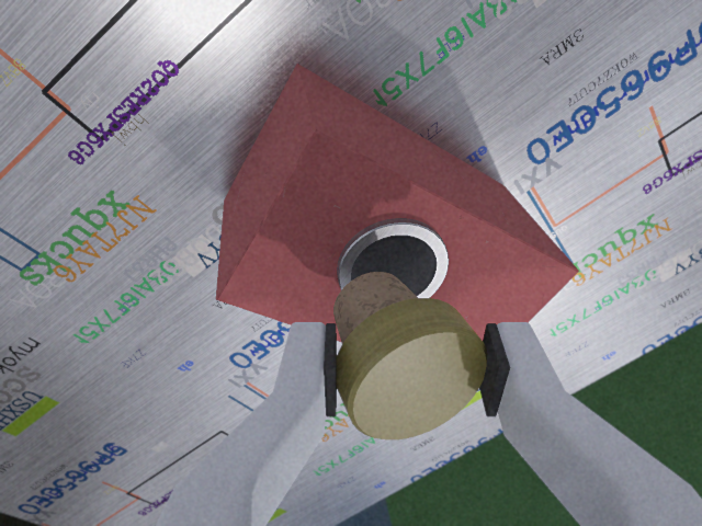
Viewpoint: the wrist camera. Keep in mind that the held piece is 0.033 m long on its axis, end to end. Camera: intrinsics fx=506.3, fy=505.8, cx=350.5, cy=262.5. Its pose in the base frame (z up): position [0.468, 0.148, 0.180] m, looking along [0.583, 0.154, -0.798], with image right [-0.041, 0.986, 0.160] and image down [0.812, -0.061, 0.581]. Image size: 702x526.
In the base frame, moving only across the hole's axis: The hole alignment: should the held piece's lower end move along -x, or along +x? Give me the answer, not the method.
-x
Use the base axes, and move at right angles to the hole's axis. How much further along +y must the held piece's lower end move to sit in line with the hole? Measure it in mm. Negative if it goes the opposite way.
9
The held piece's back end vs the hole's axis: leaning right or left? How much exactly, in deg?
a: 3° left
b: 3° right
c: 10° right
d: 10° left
c
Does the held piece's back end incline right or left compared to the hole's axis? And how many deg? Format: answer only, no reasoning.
Right, 10°
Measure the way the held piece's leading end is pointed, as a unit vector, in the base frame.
[0.04, -0.17, -0.98]
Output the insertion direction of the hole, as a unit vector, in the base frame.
[0.00, 0.00, -1.00]
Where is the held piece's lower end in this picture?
[369, 303]
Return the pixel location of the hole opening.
[394, 271]
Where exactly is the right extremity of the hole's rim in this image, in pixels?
[436, 257]
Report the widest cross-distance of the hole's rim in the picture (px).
88 px
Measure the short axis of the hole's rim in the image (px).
68 px
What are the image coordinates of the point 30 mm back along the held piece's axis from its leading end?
[415, 379]
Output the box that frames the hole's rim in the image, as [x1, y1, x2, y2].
[351, 234, 436, 305]
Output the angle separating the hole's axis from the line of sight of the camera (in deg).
40°
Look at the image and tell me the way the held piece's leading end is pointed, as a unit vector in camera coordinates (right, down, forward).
[-0.33, -0.53, 0.78]
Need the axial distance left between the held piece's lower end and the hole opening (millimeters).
10 mm
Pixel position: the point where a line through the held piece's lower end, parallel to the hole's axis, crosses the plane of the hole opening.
[363, 281]
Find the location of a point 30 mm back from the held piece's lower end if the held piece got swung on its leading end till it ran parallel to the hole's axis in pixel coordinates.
[394, 386]
